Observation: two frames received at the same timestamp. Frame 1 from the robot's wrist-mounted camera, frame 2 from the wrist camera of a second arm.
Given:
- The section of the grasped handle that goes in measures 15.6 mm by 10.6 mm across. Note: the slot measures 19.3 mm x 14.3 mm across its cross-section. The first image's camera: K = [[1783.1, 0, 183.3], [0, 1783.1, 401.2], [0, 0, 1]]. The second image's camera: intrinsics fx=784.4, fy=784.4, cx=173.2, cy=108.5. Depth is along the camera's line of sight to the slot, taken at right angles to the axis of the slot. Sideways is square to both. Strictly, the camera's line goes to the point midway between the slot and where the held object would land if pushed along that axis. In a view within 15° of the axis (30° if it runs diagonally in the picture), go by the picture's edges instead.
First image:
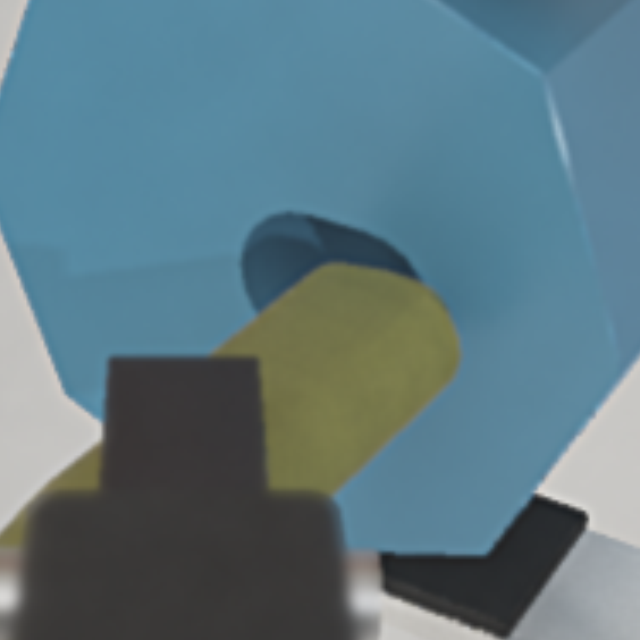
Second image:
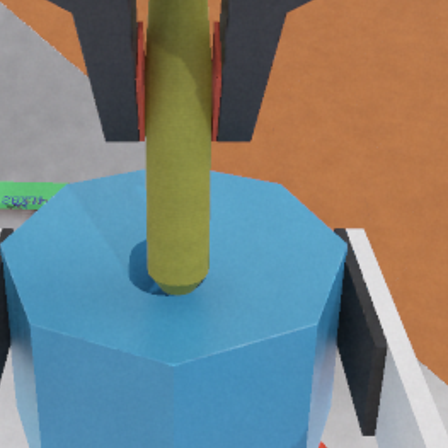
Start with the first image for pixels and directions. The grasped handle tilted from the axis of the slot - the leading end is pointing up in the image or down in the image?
Down
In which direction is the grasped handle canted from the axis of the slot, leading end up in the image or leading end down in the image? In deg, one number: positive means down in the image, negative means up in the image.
+2
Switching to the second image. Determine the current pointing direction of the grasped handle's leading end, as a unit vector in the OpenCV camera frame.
[0.00, 0.93, 0.36]
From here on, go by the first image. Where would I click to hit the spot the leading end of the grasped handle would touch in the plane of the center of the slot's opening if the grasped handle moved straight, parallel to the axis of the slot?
[412, 298]
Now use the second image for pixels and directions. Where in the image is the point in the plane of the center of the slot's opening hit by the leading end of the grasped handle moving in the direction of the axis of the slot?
[178, 289]
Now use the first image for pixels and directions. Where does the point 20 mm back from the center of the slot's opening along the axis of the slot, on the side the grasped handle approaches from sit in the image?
[213, 401]
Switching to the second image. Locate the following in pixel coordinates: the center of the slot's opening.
[167, 263]
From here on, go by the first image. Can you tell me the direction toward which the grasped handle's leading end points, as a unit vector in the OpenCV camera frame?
[0.58, -0.47, 0.67]
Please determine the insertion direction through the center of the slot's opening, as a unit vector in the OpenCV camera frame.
[0.54, -0.48, 0.69]
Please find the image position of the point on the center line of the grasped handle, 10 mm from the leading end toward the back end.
[341, 361]
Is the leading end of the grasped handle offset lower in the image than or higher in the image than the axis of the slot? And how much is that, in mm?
5.1 mm lower
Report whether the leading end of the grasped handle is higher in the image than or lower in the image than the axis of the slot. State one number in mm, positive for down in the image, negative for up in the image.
+5.1
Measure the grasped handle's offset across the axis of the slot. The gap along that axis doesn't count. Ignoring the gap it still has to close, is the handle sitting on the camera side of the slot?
Yes
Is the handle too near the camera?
Yes
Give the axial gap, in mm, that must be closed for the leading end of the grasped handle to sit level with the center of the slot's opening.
2.0 mm
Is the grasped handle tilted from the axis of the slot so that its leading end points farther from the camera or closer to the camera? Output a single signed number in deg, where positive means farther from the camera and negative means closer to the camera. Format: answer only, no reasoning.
-2
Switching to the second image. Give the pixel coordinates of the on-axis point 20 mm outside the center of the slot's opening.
[166, 168]
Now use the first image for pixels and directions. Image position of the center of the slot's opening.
[333, 292]
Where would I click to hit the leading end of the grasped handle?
[402, 308]
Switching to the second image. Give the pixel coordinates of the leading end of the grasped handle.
[178, 279]
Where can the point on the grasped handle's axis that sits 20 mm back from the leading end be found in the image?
[178, 177]
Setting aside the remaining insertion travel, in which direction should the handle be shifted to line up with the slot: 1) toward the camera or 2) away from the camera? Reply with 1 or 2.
2
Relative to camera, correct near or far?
Far
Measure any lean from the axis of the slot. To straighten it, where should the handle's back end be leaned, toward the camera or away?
It should be leaned toward the camera.
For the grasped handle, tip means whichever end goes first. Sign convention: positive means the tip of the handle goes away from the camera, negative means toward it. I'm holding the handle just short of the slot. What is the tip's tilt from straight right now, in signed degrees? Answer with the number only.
-3
